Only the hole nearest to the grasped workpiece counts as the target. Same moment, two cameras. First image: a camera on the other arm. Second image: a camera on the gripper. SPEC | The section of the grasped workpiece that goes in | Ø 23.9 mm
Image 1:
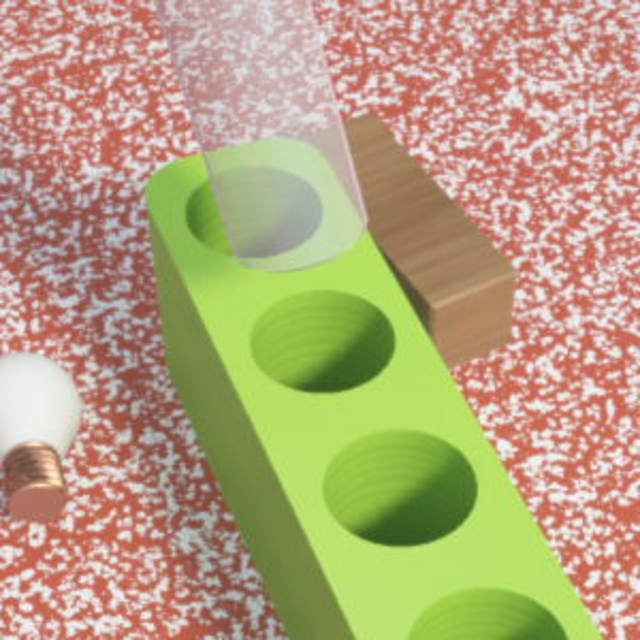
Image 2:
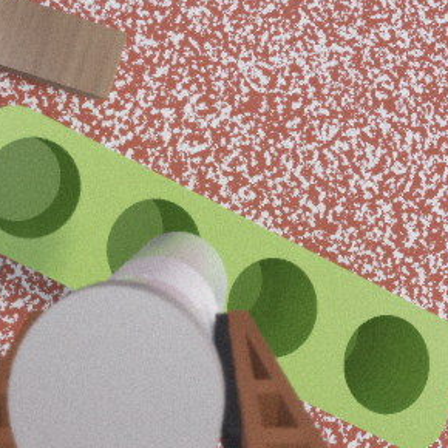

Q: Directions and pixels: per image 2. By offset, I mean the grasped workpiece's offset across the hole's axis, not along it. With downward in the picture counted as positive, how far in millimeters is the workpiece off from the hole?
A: +4.2 mm
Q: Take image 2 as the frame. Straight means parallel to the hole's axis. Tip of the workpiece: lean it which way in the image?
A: Left
